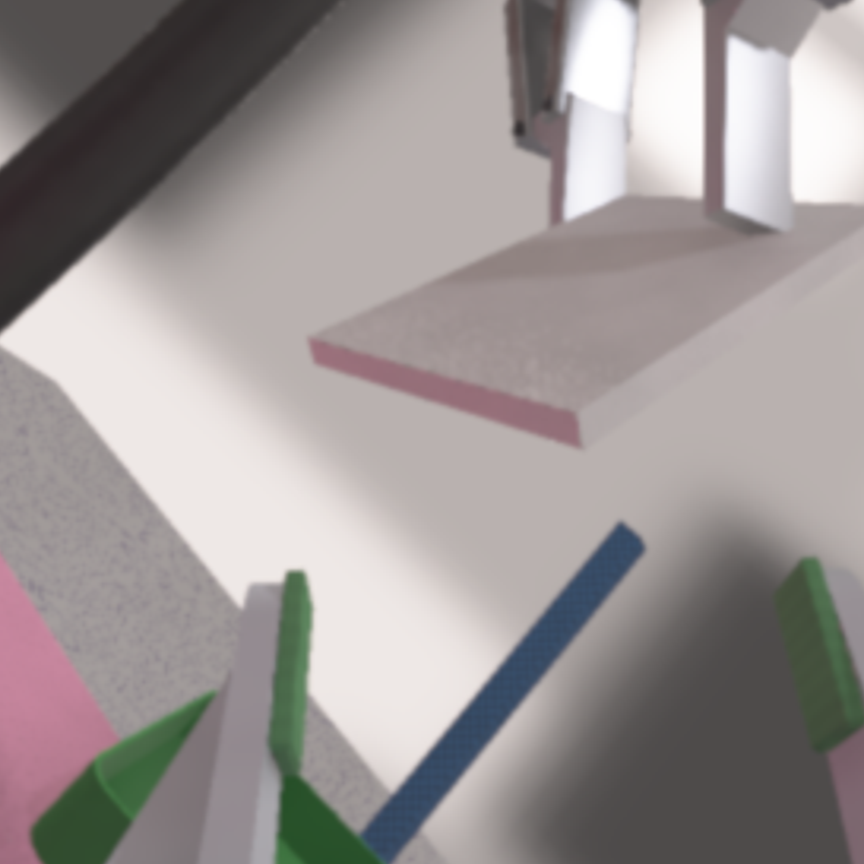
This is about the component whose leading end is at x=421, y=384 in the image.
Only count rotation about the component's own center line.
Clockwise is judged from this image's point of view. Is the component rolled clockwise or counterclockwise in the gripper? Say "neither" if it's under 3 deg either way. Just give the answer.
Clockwise
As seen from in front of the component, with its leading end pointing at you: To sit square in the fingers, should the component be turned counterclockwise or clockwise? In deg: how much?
Counterclockwise, 24 deg
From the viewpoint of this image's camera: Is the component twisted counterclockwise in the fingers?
No
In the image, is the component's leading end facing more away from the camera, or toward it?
Toward
